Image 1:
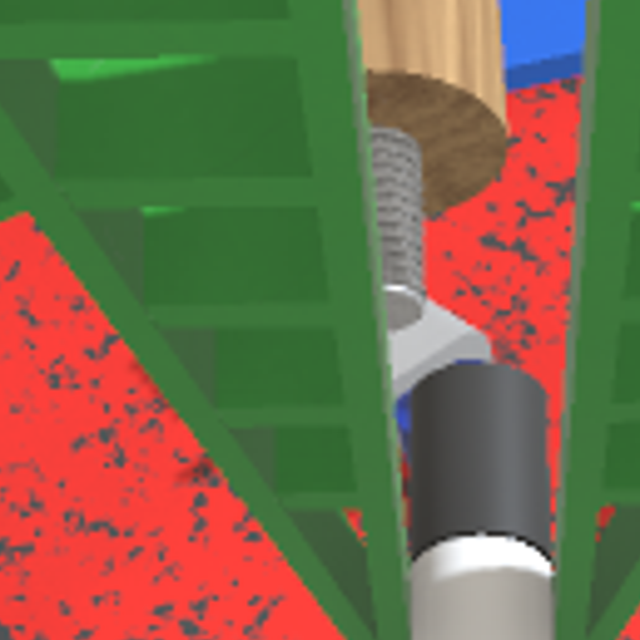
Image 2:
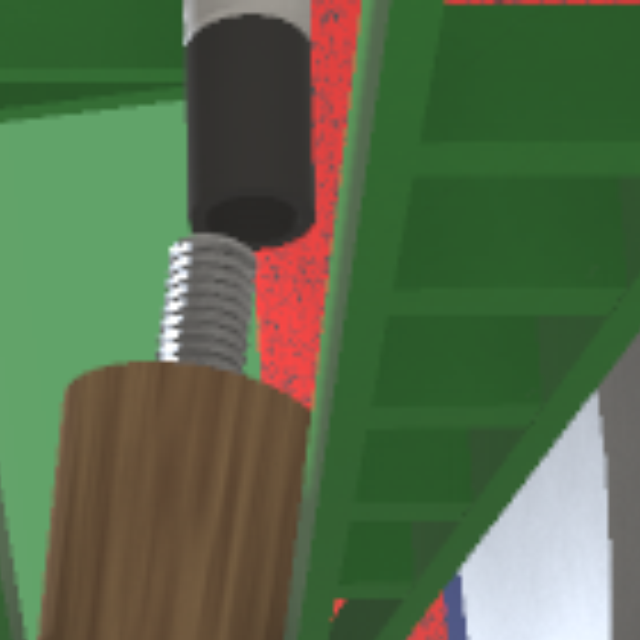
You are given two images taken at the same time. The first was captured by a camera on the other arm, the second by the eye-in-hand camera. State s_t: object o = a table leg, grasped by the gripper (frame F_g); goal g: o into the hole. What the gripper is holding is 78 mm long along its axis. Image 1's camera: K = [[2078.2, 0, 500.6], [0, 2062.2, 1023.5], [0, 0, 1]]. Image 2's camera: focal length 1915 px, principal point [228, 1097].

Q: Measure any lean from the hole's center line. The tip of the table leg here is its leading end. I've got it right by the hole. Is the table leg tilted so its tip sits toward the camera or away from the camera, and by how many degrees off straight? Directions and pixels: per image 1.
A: Tip away from the camera, 9°
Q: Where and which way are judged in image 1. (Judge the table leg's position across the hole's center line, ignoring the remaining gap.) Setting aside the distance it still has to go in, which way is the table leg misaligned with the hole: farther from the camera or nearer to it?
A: Nearer
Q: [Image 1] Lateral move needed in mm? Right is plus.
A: 8.3 mm
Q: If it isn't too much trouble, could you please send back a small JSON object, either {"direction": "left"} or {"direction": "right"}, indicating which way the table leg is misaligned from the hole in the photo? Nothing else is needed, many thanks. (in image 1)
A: {"direction": "left"}
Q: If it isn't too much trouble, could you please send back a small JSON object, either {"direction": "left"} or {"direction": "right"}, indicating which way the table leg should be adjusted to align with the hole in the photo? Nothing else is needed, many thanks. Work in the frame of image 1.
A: {"direction": "right"}
